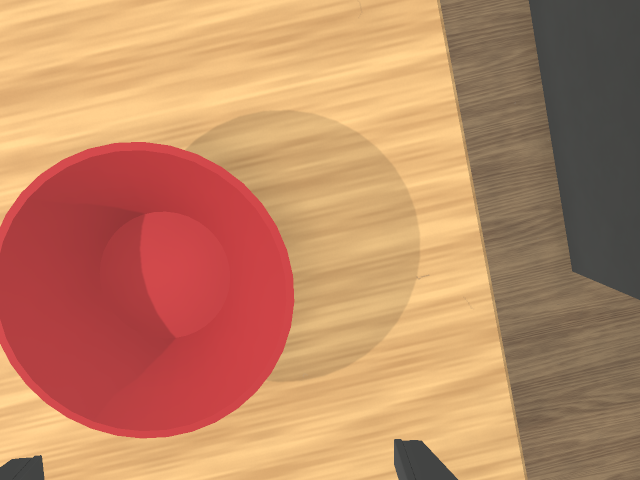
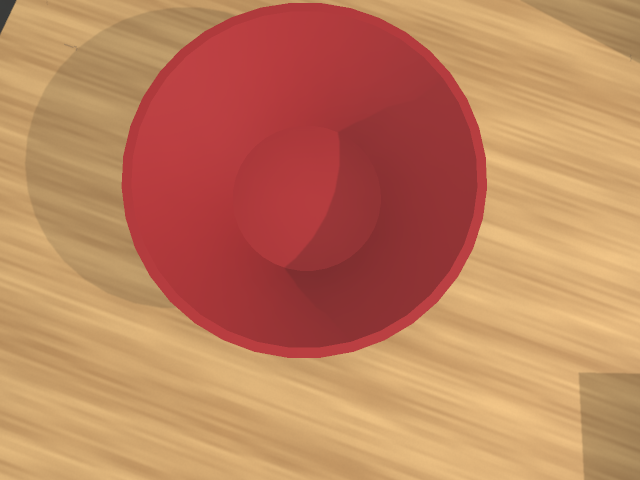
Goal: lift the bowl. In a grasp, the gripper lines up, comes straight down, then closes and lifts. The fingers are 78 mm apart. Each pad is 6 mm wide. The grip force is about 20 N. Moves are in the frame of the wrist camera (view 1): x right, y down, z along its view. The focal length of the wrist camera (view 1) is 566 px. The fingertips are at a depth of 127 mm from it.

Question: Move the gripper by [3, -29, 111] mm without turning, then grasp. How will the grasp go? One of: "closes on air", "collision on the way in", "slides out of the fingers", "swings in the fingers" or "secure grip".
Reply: closes on air
